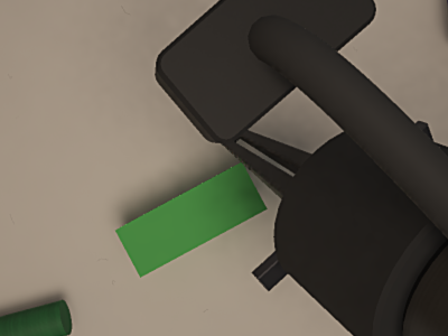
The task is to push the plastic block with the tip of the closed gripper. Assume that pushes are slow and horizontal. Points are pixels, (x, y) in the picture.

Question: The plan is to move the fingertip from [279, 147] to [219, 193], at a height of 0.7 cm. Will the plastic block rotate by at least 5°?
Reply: No.
